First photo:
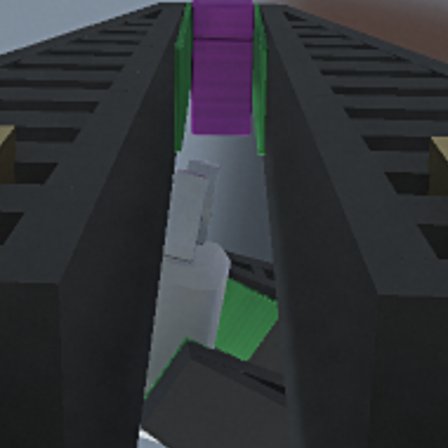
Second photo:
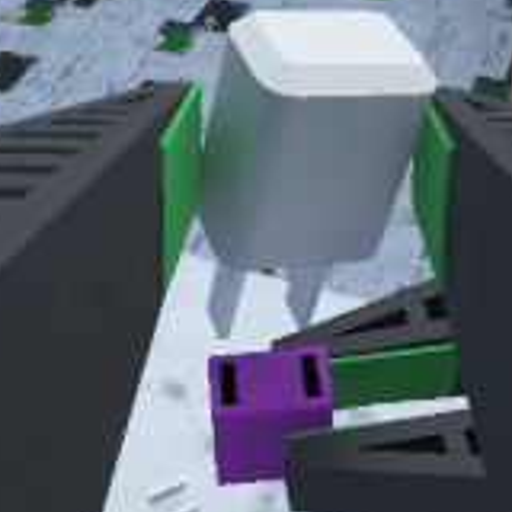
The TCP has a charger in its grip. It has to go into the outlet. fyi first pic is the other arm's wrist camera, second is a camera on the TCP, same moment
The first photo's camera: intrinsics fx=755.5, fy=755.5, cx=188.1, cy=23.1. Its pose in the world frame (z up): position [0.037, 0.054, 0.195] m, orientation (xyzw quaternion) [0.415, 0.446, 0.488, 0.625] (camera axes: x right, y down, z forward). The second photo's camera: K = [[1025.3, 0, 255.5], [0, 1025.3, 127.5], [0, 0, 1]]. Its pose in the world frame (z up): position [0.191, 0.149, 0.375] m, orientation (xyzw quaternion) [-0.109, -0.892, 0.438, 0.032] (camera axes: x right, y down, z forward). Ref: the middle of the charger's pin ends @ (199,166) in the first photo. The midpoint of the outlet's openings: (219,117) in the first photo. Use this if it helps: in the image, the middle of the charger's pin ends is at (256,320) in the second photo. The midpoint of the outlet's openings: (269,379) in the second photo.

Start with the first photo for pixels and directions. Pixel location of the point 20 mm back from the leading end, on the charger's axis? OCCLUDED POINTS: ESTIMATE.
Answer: (179,267)

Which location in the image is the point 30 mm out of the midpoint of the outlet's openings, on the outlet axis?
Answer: (216,258)

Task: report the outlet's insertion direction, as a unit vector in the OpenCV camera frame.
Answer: [0.01, -0.97, -0.24]

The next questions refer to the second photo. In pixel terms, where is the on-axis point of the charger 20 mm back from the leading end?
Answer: (286,217)

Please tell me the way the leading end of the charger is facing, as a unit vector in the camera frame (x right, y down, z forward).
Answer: [-0.20, 0.81, 0.55]

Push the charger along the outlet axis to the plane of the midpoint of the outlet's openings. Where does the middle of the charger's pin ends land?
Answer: (257,359)

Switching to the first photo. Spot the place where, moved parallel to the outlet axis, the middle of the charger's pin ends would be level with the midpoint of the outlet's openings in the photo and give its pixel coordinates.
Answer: (199,114)

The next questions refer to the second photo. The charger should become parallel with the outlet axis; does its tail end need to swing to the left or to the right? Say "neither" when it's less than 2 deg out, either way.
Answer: Left

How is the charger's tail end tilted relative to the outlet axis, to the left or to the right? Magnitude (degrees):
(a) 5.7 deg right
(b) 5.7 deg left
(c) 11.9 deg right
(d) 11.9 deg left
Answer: c

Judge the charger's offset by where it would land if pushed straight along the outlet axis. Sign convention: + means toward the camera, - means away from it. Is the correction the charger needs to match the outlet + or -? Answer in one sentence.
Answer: The correction is +.

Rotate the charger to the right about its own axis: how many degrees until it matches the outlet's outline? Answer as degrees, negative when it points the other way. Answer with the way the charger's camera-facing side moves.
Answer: -12.8

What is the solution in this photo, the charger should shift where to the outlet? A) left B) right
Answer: B

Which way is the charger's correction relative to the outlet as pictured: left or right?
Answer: Right

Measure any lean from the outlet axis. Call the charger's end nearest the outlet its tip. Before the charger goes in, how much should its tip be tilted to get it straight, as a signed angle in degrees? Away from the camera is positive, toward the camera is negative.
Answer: +11.9°

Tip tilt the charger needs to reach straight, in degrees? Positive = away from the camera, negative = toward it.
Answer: +11.9°

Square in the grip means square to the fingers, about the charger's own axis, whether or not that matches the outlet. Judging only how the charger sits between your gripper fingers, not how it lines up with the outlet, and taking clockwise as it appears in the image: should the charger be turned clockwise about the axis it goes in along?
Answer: Yes

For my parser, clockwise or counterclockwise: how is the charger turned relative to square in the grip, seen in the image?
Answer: counterclockwise
